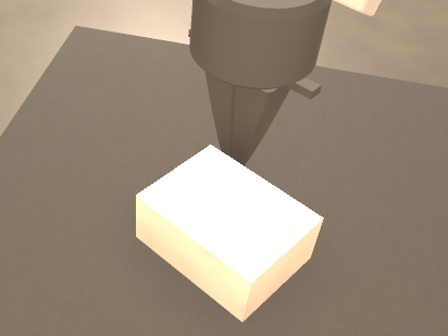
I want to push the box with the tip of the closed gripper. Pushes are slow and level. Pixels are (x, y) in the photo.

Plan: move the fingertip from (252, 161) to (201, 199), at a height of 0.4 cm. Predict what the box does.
It slides, and turns counterclockwise by about 20° (seen from above).
